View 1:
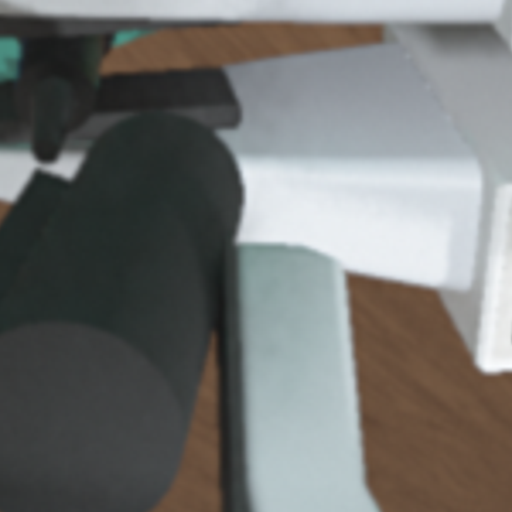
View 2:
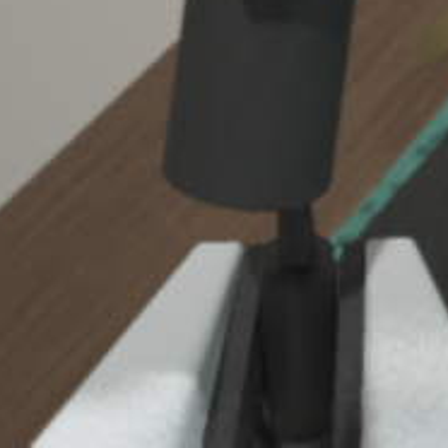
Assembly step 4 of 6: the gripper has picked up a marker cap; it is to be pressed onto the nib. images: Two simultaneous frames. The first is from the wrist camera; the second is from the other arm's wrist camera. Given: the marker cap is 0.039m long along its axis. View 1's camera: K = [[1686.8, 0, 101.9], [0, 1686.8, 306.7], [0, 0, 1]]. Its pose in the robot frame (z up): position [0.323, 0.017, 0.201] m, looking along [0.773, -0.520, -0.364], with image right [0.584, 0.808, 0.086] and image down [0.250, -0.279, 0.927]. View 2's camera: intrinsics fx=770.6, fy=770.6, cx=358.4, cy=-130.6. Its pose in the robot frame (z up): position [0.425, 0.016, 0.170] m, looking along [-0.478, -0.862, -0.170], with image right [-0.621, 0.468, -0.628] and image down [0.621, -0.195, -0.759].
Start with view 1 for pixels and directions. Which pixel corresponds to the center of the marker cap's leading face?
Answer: (161, 192)

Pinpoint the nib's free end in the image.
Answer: (46, 152)

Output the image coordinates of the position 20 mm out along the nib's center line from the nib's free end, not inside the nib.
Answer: (24, 296)

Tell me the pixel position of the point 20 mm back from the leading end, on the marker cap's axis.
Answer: (119, 295)

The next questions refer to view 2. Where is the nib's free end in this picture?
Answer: (292, 147)

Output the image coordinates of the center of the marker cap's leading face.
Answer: (247, 175)

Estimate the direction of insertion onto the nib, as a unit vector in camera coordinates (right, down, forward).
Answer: [0.04, 0.99, 0.10]

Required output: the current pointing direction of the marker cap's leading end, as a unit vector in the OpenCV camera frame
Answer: [-0.13, 0.99, -0.02]

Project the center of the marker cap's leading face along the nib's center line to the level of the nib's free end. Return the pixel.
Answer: (248, 200)

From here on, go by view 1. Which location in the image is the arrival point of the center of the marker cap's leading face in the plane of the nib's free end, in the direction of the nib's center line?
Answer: (161, 180)

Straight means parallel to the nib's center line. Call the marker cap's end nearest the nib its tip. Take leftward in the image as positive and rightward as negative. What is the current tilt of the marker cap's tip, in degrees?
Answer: -8°

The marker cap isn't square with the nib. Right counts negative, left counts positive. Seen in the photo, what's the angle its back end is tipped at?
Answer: 8°

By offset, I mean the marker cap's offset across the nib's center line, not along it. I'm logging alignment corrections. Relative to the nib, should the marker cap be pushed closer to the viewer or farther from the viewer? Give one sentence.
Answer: It should be pushed closer to the viewer.

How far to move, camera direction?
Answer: 1.5 mm toward the camera.

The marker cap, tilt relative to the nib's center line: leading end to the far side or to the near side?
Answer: far side

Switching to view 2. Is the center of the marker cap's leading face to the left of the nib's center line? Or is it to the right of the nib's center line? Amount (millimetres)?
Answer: left, 3.5 mm

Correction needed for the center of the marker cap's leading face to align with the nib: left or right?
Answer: right
